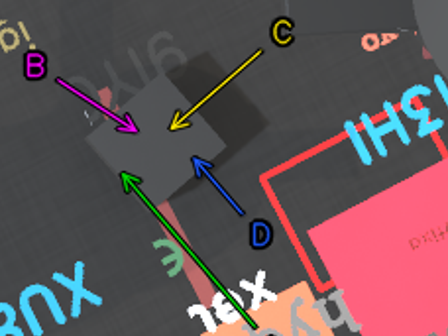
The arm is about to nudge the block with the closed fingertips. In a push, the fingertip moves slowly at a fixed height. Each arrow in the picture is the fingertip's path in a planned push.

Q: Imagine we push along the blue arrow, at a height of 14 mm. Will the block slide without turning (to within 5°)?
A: No
